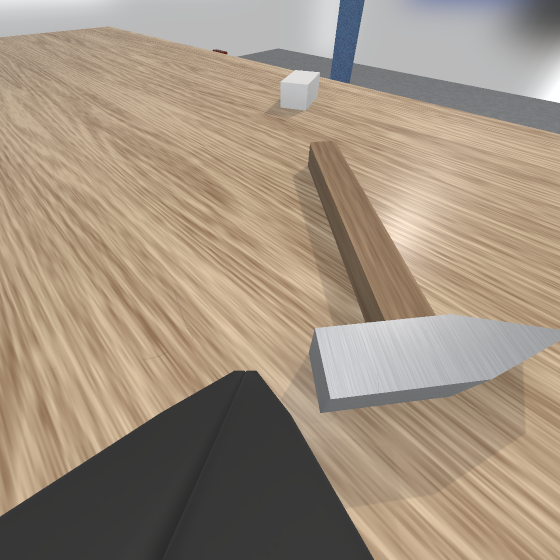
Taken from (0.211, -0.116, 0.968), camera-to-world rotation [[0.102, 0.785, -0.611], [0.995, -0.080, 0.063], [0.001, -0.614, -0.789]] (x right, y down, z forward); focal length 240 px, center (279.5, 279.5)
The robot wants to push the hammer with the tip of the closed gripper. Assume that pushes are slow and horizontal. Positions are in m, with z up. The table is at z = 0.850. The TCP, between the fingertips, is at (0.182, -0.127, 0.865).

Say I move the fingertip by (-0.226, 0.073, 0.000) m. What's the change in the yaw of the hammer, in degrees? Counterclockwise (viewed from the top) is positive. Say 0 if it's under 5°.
0
